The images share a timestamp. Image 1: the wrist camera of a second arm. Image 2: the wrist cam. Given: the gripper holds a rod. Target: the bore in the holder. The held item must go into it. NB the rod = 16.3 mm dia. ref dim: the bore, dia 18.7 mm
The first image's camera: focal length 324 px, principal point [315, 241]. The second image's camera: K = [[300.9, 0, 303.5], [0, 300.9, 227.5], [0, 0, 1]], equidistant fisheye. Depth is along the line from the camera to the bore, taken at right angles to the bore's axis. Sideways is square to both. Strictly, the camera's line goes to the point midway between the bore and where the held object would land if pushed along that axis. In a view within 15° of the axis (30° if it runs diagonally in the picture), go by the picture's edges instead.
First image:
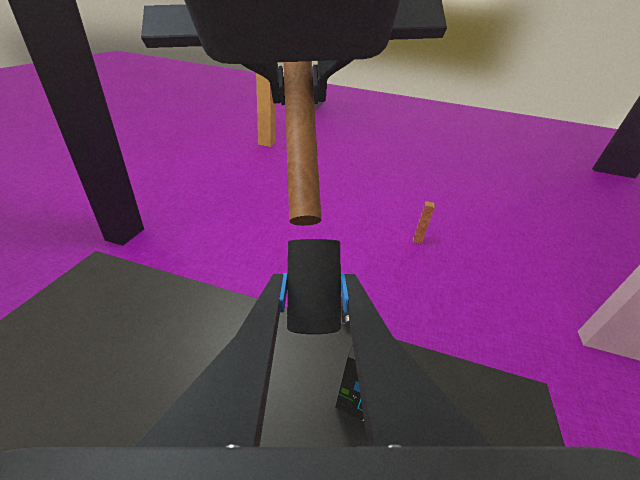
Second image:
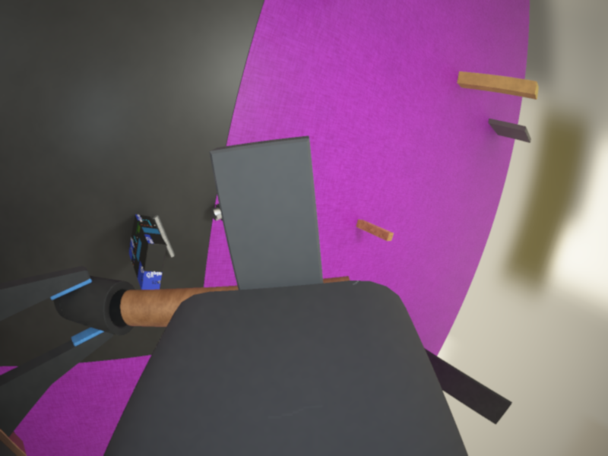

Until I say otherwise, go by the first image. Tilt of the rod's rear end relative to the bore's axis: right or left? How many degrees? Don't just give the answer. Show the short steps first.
Tip at [305, 220]
50 mm back along its center line: [301, 133]
If it were straight, that would be at [305, 125]
The difference has a component of 5.1 px left
At about 1.89 px/mm, that's 5.1 / 1.89 = 2.7 mm
Its rear end leans asin(2.7 / 50) = 3° that way, so its tip points right
So: left, 3°
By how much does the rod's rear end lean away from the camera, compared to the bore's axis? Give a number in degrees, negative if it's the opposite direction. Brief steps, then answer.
Tip at [305, 220]
50 mm back along its center line: [301, 133]
If it were straight, that would be at [305, 125]
The difference has a component of 6.5 px away from the camera
At about 0.83 px/mm, that's 6.5 / 0.83 = 7.8 mm
Its rear end leans asin(7.8 / 50) = 9° that way, so its tip points toward the camera
So: 9
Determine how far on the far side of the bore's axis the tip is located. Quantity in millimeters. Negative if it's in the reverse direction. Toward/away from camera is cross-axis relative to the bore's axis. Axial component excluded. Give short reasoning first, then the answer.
The first image: tip at [305, 220], bore at [314, 241]
The second image: tip at [131, 307], bore at [122, 308]
Let g be the gap along the axis, d the offset away from the first image's camera, and s the offset to the right in the first image
s ≈ -4.5 mm
In the first image it looks 10.3 mm out along the axis: 1.0 g - 0.09 d = 10.3
In the second image it looks -1.1 mm across the axis (down is positive): -0.68 d + 0.73 s = -1.1
Solving: g = 10.0 mm, d = -3.2 mm
So: -3.2
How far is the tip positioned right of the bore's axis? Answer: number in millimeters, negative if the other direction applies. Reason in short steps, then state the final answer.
Tip at [305, 220], bore at [314, 241]
Gap along the axis ≈ 10.1 mm
Pushed straight in, it lands at [305, 240]
Its miss has a component of 8.8 px left
Scale that way ≈ 1.98 px/mm
Offset = 8.8 / 1.98 = 4.4 mm
So: -4.4
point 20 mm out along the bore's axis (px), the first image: [314, 202]
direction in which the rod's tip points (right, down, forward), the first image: [0.05, 0.97, -0.25]
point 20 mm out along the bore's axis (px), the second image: [154, 314]
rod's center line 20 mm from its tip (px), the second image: [167, 307]
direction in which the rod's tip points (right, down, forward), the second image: [-0.99, 0.10, 0.04]
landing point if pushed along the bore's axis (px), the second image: [115, 304]
